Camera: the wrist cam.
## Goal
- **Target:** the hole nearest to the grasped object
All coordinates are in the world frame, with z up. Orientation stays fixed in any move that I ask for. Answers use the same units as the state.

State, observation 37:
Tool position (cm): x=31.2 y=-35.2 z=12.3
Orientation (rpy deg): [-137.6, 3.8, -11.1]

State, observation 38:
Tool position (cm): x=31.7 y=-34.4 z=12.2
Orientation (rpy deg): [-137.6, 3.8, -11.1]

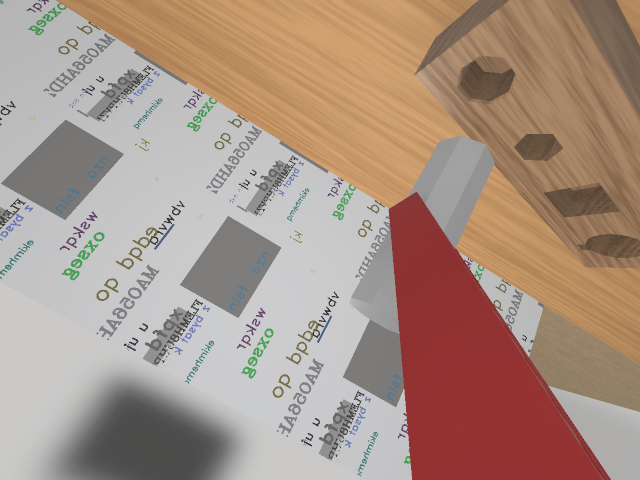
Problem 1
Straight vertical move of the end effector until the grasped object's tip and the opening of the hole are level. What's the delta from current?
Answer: x=0.0 y=0.0 z=-5.4
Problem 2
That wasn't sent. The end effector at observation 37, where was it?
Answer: x=31.2 y=-35.2 z=12.3
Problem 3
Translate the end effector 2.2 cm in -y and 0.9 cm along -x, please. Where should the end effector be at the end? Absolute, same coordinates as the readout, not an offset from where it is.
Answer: x=30.8 y=-36.6 z=12.2
